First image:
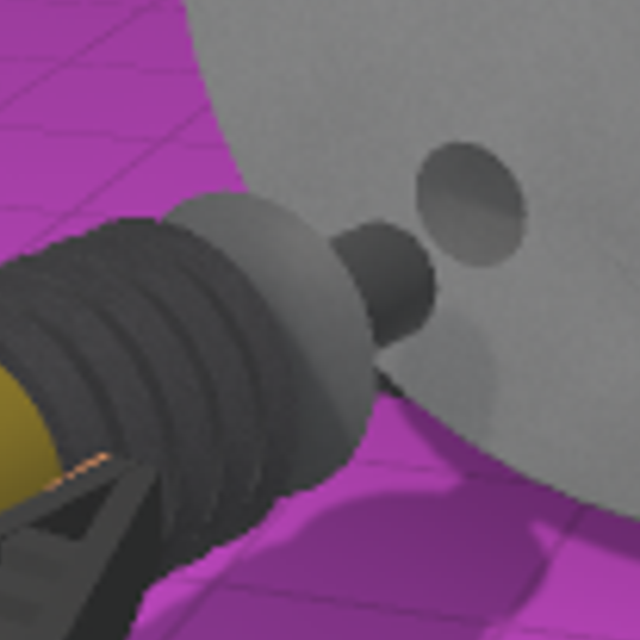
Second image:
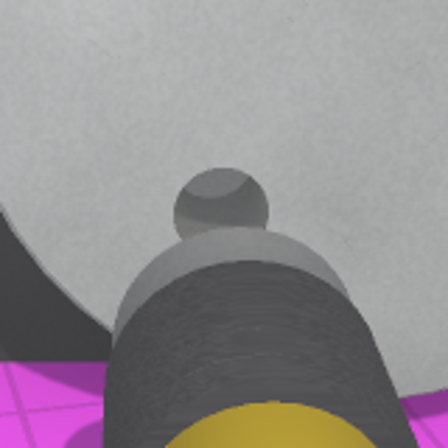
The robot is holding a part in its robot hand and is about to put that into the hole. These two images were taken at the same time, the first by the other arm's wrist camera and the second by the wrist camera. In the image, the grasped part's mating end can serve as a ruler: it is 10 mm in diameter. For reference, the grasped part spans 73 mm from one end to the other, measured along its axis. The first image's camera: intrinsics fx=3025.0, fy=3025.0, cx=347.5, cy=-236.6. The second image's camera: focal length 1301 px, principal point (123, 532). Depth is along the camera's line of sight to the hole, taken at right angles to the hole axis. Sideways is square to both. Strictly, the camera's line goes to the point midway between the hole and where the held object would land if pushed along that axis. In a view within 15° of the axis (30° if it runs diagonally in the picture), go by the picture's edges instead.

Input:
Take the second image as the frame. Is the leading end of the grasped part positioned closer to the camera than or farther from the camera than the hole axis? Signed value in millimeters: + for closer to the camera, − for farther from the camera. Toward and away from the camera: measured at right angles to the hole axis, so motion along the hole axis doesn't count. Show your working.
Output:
The second image: tip at (222, 277), hole at (221, 214)
The first image: tip at (389, 278), hole at (470, 204)
Let g be the gap along the axis, d the offset away from the second image's camera, and s the offset to the right in the second image
s ≈ -1.0 mm
In the second image it looks 6.9 mm out along the axis: 0.38 g + 0.93 d + 0.01 s = 6.9
In the first image it looks 9.0 mm out along the axis: 0.61 g + 0.32 d - 0.72 s = 9.0
Solving: g = 12.3 mm, d = 2.4 mm
So: -2.4
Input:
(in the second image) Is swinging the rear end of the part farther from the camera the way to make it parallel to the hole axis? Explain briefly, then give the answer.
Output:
Tip at (222, 277)
30 mm back along its center line: (241, 388)
If it were straight, that would be at (241, 410)
The difference has a component of 21.5 px closer to the camera
At about 9.25 px/mm, that's 21.5 / 9.25 = 2.3 mm
Its rear end leans asin(2.3 / 30) = 4° that way, so its tip points farther from the camera
So: Yes
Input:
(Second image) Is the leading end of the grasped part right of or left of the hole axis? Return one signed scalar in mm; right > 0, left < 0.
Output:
-1.0
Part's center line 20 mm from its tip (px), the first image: (248, 343)
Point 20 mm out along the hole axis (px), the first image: (341, 280)
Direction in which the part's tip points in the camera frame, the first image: [0.56, -0.12, 0.82]
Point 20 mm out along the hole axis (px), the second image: (232, 285)
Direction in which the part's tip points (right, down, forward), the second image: [0.00, -0.51, 0.86]
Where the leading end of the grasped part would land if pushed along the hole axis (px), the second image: (215, 234)
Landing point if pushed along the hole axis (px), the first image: (466, 231)
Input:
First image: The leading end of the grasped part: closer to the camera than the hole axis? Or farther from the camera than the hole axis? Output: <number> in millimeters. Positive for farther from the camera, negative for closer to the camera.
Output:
1.9
